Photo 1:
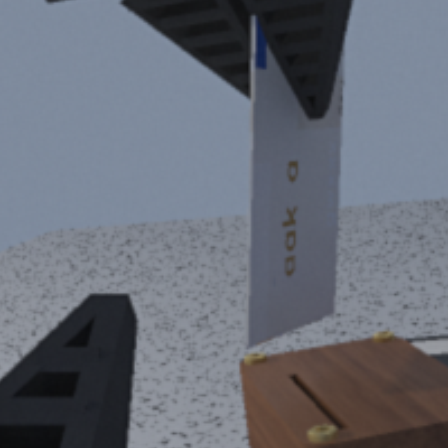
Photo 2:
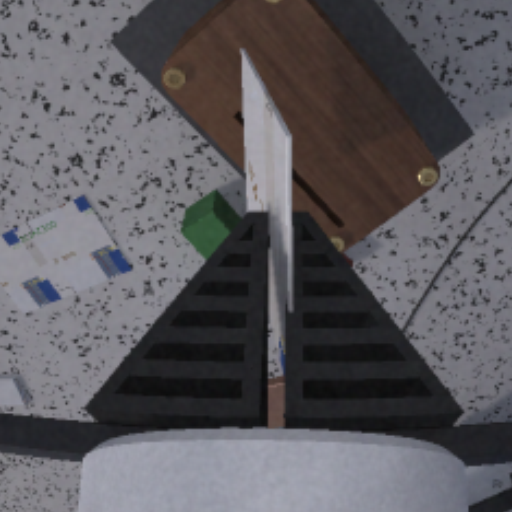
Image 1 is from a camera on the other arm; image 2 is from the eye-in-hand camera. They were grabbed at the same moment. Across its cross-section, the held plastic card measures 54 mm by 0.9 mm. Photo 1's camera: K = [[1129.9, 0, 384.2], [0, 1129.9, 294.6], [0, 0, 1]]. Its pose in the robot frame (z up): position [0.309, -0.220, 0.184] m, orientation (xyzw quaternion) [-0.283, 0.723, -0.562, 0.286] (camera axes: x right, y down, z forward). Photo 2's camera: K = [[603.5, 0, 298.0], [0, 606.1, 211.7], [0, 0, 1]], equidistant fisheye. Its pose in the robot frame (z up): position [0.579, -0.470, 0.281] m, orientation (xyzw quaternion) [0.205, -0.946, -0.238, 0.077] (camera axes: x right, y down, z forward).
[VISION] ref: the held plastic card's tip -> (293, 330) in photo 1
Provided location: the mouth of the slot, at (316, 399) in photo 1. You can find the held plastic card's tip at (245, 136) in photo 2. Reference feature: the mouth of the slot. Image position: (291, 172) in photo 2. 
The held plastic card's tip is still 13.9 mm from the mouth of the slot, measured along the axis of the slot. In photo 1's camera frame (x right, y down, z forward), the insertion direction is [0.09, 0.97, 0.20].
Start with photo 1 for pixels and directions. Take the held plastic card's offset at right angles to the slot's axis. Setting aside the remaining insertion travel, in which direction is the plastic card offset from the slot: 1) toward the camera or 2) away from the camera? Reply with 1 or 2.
2
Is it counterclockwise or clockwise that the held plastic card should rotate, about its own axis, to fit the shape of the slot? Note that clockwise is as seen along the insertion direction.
Counterclockwise
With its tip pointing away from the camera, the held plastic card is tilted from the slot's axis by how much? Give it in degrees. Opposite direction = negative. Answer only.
0
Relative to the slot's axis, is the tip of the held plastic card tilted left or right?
Left
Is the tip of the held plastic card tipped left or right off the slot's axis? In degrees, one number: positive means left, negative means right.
+8
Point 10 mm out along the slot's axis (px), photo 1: (311, 363)
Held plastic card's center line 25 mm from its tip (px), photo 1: (295, 242)
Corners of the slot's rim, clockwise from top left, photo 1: (287, 375), (296, 374), (350, 427), (339, 429)
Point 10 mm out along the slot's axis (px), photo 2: (293, 186)
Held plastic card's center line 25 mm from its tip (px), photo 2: (254, 165)
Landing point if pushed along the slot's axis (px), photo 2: (246, 120)
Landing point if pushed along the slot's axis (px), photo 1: (298, 377)
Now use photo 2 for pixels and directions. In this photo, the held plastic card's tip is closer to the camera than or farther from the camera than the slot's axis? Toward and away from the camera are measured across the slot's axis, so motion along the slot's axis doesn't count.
Closer
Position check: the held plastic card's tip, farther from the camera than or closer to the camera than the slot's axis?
Closer
